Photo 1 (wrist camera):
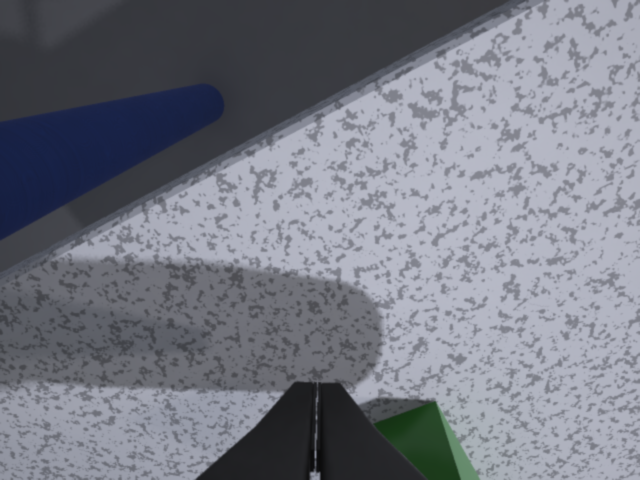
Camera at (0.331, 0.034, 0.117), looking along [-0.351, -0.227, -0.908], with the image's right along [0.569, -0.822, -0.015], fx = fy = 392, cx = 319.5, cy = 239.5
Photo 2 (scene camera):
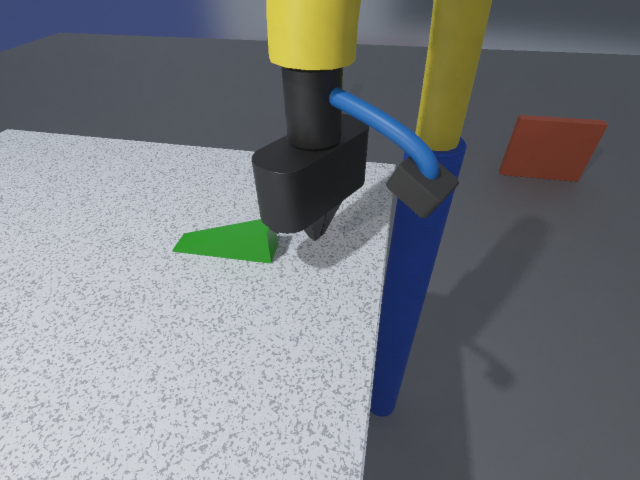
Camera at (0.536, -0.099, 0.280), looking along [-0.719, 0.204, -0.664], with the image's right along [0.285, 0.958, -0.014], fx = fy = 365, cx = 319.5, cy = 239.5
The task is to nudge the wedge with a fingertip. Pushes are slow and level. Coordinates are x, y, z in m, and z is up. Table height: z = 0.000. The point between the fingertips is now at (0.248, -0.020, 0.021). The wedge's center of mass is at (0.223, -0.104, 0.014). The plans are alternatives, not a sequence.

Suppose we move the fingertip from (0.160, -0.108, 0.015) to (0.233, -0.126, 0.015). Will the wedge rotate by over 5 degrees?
Yes.

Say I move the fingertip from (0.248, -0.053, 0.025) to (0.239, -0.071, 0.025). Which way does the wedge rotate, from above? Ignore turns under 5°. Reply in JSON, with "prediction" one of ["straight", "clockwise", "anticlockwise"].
{"prediction": "straight"}

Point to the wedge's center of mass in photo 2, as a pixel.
(237, 241)

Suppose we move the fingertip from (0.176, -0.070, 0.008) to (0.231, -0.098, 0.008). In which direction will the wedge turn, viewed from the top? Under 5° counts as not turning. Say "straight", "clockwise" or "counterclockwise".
clockwise

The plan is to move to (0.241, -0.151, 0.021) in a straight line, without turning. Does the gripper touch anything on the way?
Yes.

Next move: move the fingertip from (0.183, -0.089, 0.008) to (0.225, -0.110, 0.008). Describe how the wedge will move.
It slides, and turns counterclockwise by about 40° (seen from above).
